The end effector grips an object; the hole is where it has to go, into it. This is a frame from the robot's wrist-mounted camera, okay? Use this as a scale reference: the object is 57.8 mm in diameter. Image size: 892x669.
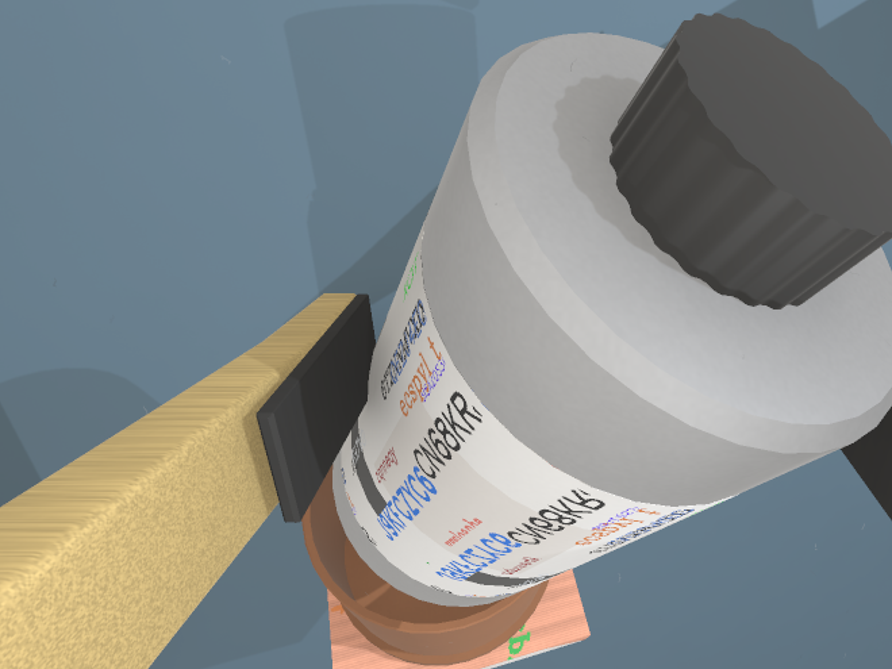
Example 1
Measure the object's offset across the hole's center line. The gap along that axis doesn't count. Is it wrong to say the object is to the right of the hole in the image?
No
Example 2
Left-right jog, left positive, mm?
6 mm
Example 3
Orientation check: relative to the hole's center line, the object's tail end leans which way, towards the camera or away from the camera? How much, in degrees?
towards, 4°
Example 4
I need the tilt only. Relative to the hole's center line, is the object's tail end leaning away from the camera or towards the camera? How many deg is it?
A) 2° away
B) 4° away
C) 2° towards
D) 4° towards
D
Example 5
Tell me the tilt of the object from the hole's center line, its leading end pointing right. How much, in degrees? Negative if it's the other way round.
-18
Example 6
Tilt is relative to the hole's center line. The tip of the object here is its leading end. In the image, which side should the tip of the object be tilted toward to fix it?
Right
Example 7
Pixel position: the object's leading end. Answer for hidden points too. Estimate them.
(461, 474)
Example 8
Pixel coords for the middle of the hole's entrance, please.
(439, 489)
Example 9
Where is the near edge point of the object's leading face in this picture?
(472, 596)
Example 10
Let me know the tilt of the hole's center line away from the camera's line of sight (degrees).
20°
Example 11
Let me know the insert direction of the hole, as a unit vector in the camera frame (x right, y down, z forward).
[-0.12, 0.55, 0.83]
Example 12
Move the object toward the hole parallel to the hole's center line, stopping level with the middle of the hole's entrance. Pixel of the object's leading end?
(462, 489)
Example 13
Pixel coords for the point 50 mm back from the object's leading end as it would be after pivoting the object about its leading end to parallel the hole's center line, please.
(455, 364)
